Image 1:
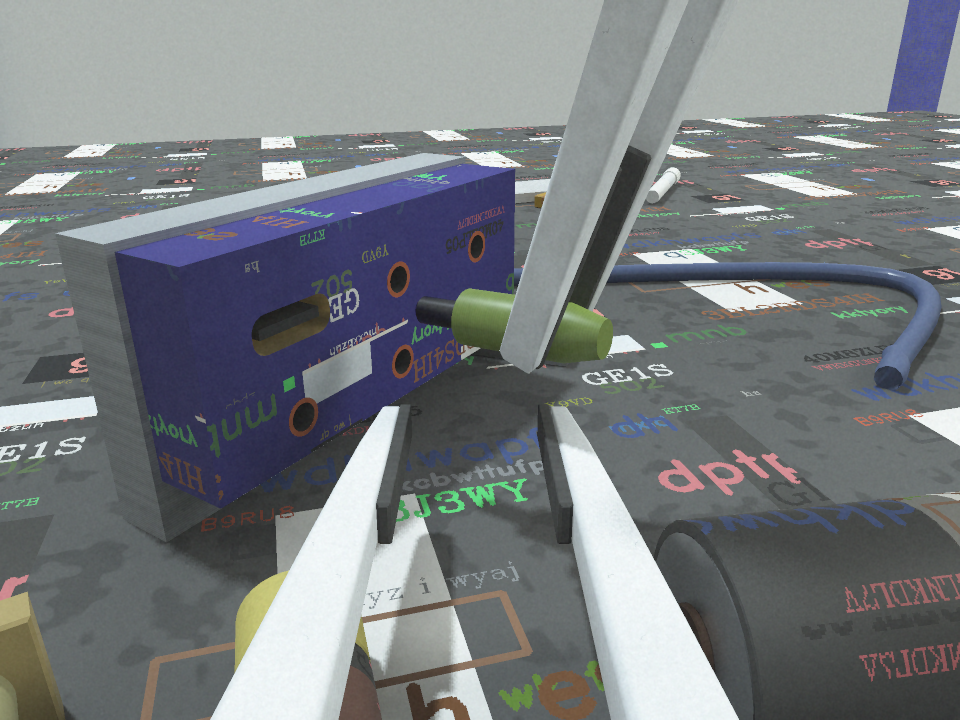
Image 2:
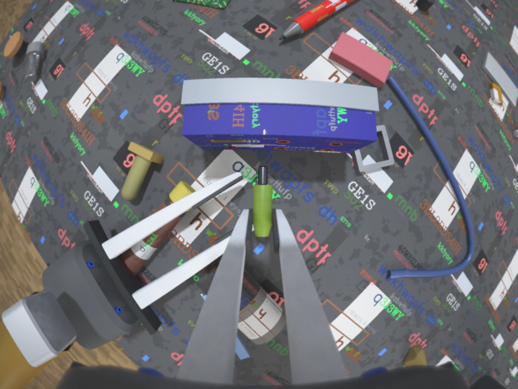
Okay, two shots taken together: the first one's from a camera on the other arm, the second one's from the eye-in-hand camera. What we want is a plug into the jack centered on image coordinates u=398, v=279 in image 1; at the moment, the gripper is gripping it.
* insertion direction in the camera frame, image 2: [0.02, -1.00, 0.01]
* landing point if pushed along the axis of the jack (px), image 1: [366, 296]
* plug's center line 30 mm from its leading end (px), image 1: [556, 331]
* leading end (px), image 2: [263, 166]

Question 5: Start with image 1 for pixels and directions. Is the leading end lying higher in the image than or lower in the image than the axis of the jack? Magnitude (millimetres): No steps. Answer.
lower, 5 mm
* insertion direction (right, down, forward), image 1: [-0.84, -0.21, 0.50]
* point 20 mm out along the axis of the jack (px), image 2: [282, 176]
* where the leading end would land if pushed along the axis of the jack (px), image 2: [263, 141]

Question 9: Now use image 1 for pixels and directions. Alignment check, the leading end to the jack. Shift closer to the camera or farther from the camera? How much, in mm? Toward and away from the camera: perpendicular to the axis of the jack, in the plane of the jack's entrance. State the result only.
farther, 10 mm

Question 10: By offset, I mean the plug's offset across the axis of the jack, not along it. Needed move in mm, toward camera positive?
-10 mm
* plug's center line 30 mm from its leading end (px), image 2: [262, 219]
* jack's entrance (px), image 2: [282, 141]
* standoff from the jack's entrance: 14 mm
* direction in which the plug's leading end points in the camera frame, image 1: [-0.84, -0.16, 0.51]
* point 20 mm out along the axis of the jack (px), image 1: [475, 294]
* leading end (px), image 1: [420, 309]

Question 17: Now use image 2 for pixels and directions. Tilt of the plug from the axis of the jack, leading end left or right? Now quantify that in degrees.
left, 1°
